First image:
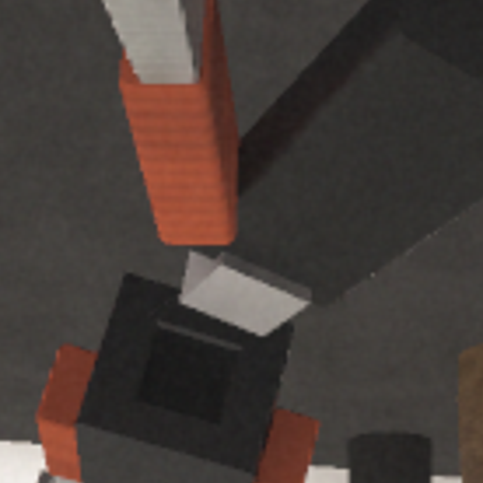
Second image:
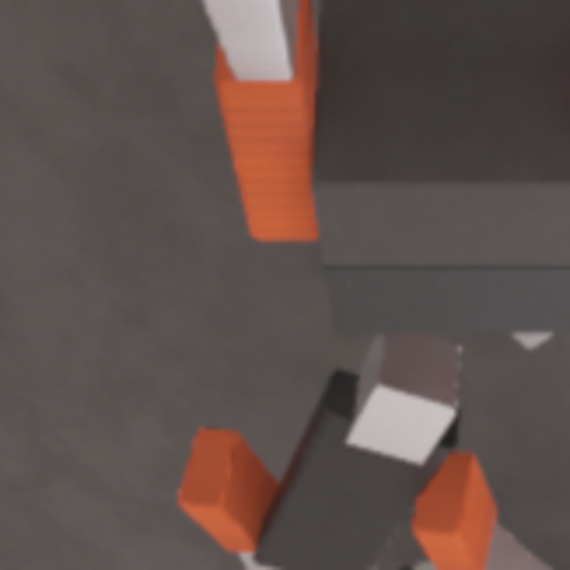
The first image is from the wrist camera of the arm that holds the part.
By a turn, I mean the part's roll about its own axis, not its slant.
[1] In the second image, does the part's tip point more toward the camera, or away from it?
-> Toward
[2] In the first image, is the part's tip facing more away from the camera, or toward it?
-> Away
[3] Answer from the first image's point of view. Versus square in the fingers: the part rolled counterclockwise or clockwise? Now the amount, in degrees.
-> 11° clockwise
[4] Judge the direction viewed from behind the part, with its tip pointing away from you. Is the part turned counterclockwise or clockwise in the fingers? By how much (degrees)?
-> 11° clockwise
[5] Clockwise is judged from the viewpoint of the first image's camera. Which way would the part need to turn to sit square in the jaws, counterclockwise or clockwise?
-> Counterclockwise
